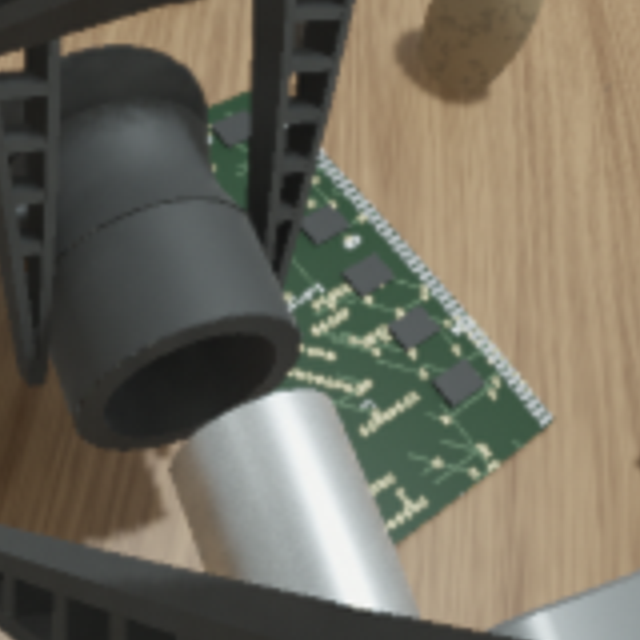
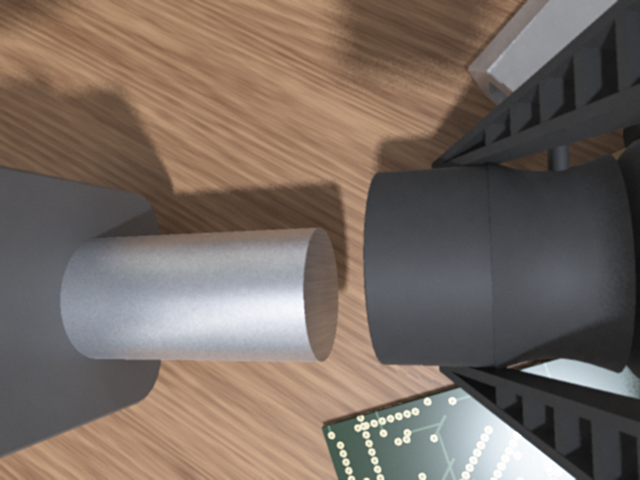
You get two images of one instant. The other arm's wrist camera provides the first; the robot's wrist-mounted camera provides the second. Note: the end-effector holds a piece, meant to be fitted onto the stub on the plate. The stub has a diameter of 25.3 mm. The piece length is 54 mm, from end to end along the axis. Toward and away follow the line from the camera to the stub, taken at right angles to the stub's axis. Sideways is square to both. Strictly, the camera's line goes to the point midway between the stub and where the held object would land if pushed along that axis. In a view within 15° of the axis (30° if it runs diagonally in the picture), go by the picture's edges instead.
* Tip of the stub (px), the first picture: (251, 440)
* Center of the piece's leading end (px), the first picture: (191, 387)
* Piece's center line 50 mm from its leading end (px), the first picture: (81, 130)
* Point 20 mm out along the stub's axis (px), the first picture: (202, 323)
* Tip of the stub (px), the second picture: (322, 294)
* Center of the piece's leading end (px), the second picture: (382, 267)
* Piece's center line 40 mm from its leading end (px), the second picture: (613, 262)
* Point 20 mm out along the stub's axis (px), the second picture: (429, 292)
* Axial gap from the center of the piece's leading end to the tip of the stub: 11.1 mm
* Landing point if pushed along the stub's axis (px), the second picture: (325, 269)
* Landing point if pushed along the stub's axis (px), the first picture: (217, 454)

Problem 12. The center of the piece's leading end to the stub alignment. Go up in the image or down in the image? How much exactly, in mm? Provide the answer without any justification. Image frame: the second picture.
Down, 4.7 mm

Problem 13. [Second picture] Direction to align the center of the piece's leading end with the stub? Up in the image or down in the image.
Down

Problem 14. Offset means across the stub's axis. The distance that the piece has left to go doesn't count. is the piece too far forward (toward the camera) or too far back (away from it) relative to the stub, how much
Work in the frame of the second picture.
too far back, 2.3 mm

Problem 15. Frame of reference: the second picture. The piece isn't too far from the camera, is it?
Yes, it is.

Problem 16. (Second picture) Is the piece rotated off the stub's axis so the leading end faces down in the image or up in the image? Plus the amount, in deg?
0°
